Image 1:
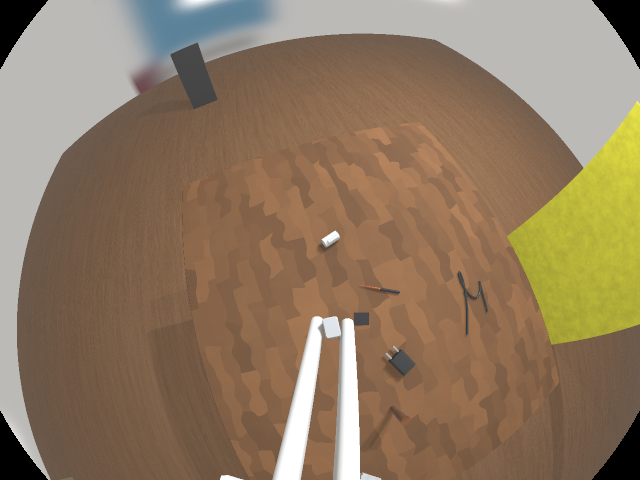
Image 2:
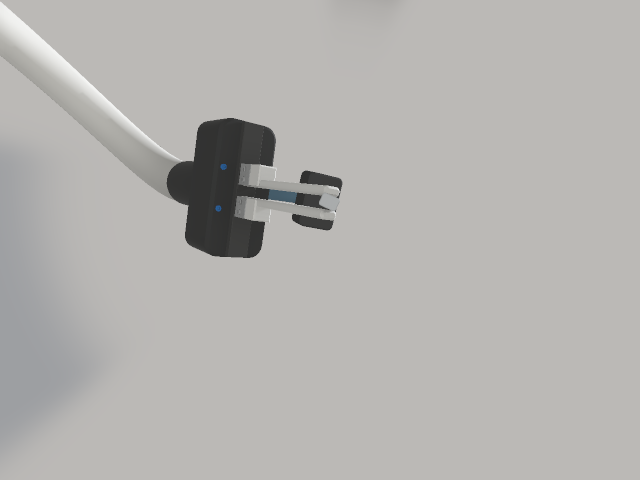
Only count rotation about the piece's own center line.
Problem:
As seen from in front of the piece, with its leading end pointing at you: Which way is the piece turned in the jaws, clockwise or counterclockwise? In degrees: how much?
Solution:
16 deg clockwise
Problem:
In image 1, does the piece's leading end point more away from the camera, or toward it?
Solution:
Away
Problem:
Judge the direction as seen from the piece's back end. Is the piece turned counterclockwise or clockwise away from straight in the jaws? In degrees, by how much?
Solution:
16 deg counterclockwise
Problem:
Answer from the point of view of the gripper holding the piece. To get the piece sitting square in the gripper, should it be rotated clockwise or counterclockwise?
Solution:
Clockwise
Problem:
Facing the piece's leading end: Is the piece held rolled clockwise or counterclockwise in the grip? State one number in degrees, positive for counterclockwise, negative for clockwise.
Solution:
-16
